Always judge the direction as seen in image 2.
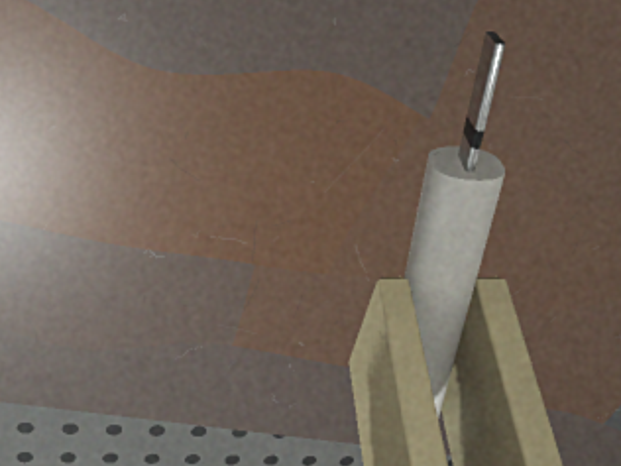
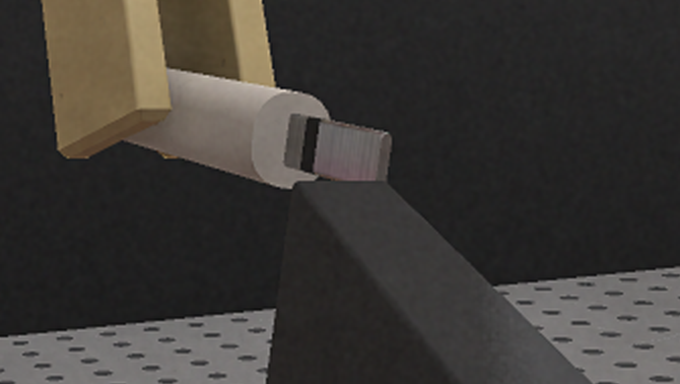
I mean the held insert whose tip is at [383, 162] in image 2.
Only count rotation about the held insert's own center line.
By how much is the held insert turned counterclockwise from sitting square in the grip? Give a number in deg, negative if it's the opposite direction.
-6

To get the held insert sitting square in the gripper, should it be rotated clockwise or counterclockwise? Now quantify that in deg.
6° counterclockwise
